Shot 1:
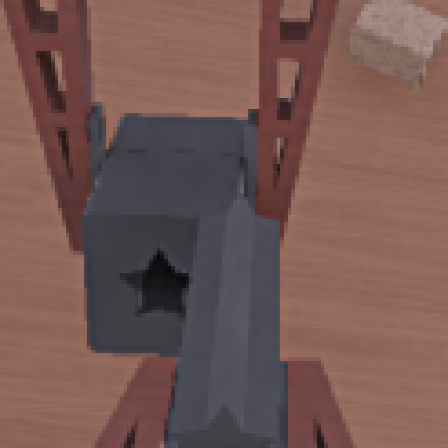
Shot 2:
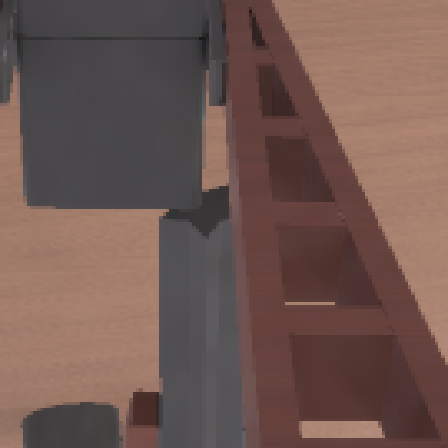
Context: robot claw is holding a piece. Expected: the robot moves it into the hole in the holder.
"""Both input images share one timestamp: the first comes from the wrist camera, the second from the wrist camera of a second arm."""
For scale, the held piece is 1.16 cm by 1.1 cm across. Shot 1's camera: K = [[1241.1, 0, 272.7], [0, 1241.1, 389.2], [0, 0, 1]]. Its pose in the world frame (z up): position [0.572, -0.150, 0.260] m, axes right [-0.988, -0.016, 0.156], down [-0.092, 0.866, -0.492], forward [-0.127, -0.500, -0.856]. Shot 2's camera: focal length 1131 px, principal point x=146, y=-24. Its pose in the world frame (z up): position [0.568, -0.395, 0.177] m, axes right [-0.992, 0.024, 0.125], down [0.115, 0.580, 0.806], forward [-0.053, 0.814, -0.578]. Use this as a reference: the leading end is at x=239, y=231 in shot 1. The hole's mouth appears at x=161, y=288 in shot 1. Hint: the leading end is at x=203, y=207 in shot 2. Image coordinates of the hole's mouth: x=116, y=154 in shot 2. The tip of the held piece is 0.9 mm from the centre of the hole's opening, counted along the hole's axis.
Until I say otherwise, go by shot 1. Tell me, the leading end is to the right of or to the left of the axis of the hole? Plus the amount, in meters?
0.0100 m right

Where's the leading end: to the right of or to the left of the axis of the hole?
right

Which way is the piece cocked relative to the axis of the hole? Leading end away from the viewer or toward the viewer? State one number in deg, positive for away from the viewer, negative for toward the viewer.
1

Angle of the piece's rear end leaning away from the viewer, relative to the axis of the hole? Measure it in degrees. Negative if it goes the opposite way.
-1

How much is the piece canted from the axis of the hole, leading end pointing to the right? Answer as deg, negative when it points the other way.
-1

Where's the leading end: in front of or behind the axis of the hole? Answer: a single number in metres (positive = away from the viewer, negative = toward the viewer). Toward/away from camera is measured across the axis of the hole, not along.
-0.0118

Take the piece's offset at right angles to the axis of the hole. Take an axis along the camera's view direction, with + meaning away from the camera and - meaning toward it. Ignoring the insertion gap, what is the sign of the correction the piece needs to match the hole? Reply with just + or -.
+
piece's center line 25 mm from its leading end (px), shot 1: x=233, y=313
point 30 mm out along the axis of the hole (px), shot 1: x=137, y=395
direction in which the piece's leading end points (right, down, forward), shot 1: [0.01, -0.53, 0.85]
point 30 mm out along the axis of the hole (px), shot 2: x=117, y=321
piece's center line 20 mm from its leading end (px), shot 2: x=202, y=326
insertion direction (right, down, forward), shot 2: [0.00, -0.89, -0.45]
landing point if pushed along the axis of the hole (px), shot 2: x=203, y=202
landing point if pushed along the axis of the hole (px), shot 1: x=240, y=228

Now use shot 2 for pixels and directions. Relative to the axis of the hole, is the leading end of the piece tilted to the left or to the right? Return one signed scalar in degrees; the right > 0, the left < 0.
-1

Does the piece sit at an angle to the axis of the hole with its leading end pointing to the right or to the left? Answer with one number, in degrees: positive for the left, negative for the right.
1

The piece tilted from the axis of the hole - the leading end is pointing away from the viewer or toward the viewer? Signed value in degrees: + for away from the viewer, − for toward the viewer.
0
